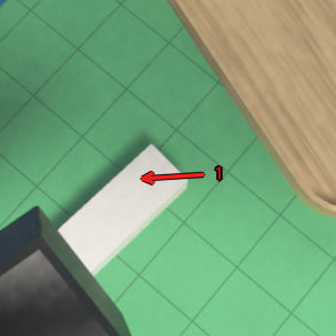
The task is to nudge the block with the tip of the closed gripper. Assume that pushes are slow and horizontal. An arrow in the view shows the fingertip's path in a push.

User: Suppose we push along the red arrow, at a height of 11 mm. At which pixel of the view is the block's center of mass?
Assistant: (118, 214)

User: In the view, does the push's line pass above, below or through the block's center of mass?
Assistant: Above it

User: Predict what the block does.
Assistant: It slides, and turns counterclockwise by about 15° (seen from above).
